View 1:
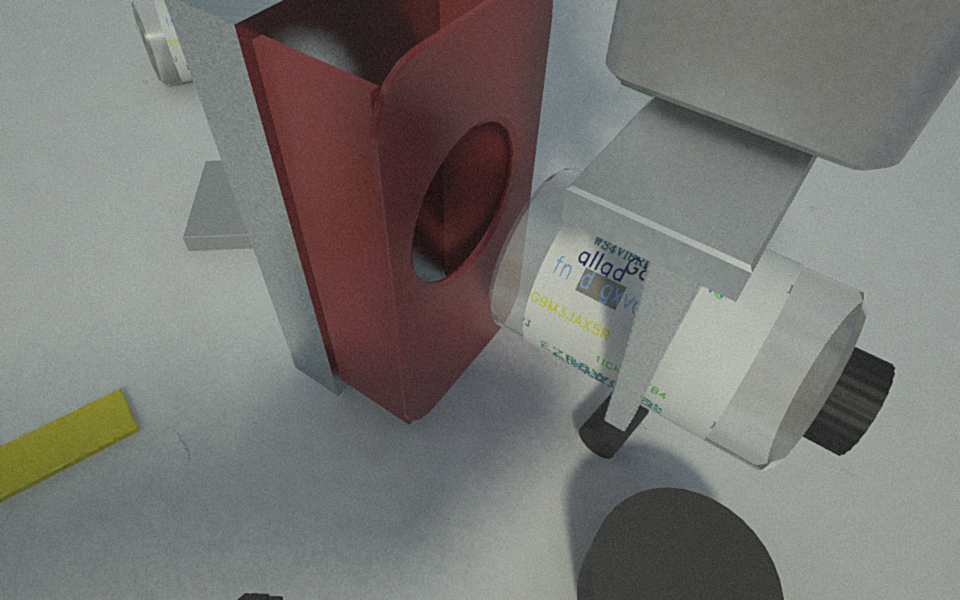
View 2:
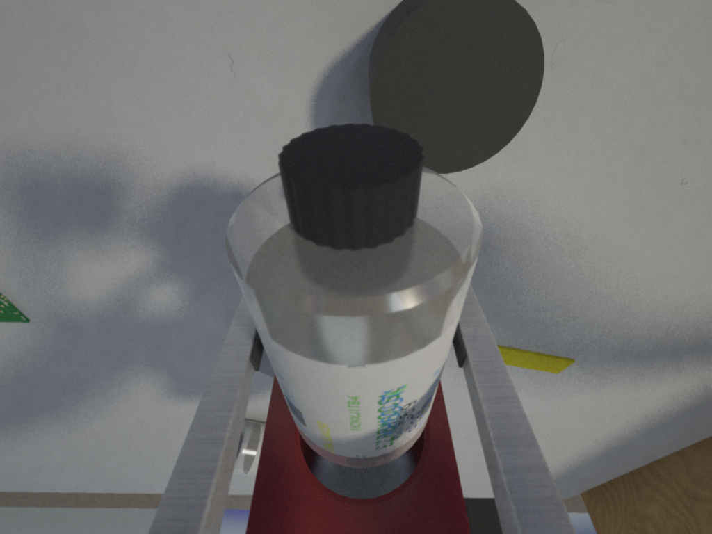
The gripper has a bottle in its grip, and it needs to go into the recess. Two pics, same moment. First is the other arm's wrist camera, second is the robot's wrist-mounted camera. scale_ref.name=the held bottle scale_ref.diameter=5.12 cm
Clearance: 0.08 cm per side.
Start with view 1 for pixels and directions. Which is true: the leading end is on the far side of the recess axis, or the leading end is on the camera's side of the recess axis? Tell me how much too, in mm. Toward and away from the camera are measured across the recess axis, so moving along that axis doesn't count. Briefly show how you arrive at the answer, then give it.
View 1: leading end at [534, 245], recess at [468, 207]
View 2: leading end at [360, 392], recess at [361, 423]
Let g be the gap along the axis, d the offset away from view 1's camera, and s the offset downward in view 1
s ≈ 1.6 mm
In view 1 it looks 22.2 mm out along the axis: 0.91 g + 0.42 d = 22.2
In view 2 it looks 0.1 mm across the axis (right is positive): -0.65 d + 0.76 s = 0.1
Solving: g = 23.6 mm, d = 1.7 mm
Answer: 1.7 mm to the far side
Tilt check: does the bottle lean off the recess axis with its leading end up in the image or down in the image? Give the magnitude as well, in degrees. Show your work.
Leading end at [534, 245]
50 mm back along its center line: [693, 324]
If it were straight, that would be at [693, 324]
The difference has a component of 0.3 px down in the image
At about 3.77 px/mm, that's 0.3 / 3.77 = 0.1 mm
Its rear end leans asin(0.1 / 50) = 0° that way
Answer: 0°
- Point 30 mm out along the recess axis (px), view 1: [553, 248]
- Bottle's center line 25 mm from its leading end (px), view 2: [359, 357]
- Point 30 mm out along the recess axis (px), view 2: [360, 390]
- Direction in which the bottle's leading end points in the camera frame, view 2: [0.03, 0.71, 0.70]
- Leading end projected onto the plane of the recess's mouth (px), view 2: [361, 417]
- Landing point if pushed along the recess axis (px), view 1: [468, 212]
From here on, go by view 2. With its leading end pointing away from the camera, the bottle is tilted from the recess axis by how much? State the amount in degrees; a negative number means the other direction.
0
